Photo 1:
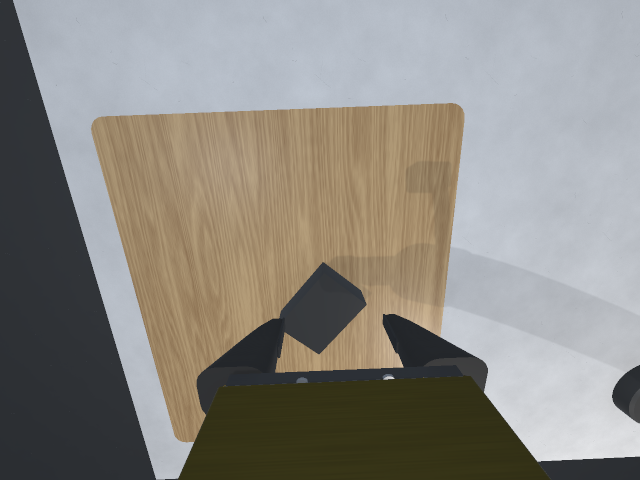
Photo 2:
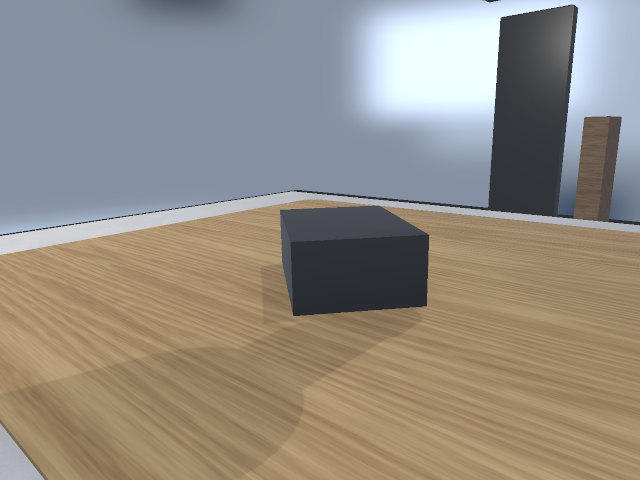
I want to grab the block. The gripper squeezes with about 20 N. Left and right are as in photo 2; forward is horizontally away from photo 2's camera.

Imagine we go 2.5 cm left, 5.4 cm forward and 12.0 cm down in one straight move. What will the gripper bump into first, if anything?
The block
